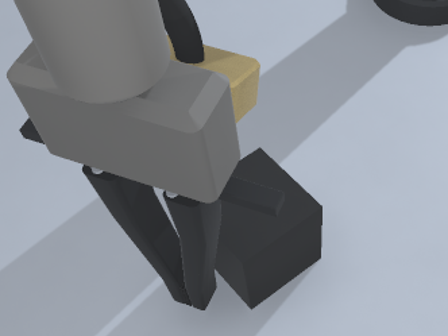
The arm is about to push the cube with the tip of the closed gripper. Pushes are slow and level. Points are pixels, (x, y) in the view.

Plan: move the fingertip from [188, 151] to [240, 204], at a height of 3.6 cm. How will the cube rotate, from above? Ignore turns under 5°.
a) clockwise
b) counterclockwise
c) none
c
